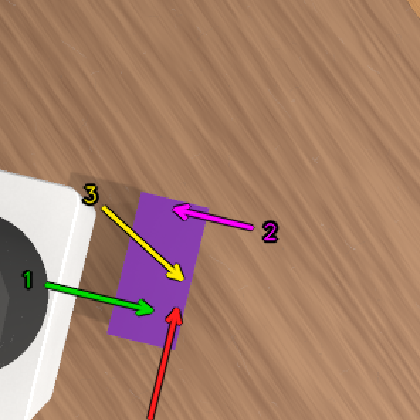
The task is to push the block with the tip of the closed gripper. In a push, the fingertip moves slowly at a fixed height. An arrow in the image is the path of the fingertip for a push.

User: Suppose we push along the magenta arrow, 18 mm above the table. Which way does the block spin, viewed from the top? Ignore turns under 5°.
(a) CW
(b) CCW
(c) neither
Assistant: b
